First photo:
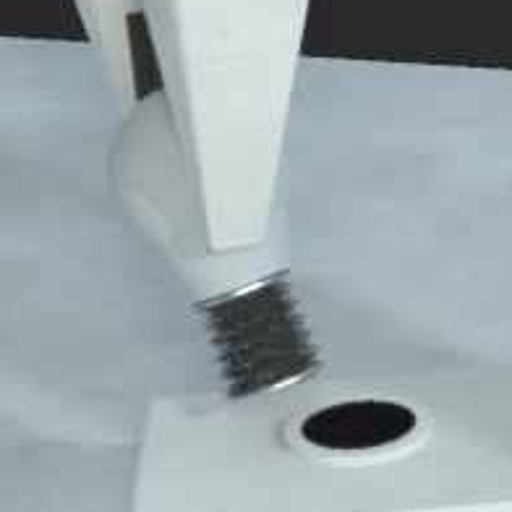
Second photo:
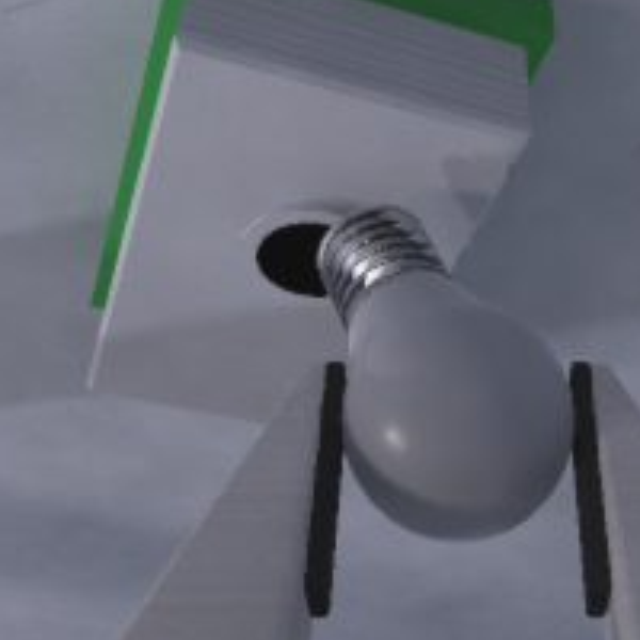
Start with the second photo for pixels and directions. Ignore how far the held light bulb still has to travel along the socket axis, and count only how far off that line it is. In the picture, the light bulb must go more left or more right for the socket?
More left
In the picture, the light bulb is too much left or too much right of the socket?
Too much right
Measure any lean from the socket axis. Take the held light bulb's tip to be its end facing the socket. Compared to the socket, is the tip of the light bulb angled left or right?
Left.
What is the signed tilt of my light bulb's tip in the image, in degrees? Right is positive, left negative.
-20°
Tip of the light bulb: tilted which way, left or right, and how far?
20° to the left
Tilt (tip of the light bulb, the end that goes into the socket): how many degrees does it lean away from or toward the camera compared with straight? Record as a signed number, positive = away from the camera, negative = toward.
12°
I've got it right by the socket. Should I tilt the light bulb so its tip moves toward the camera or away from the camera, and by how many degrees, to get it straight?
Tip toward the camera, 12°
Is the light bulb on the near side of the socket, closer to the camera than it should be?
Yes
